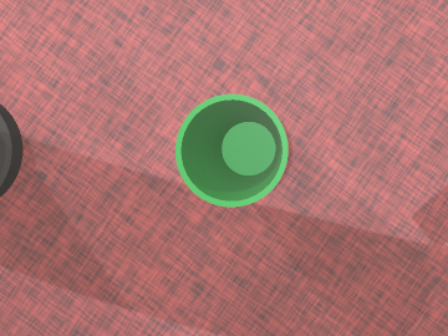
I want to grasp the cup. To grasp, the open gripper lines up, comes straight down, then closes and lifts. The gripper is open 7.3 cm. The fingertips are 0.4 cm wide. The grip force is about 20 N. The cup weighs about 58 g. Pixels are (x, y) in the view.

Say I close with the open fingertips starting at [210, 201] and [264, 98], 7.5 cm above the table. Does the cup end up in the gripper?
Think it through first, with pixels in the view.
Way in: clear.
The fingers overlap it by 2.2 cm from their tips.
Width at the pads: 6.6 cm
Once gripped, the pads press on it about 5° from head-on.
Weight: about 58 g
Center of mass: [241, 149], 0.1 cm horizontally from the middle of where it's gripped
The pads can hold that.
Answer: Yes.
